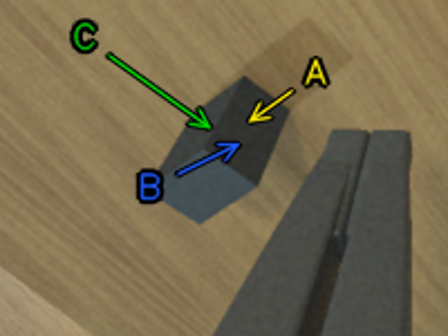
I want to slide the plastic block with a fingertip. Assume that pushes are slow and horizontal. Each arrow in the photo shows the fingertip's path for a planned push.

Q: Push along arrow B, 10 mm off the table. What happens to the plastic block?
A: It slides, and turns counterclockwise by about 50° (seen from above).
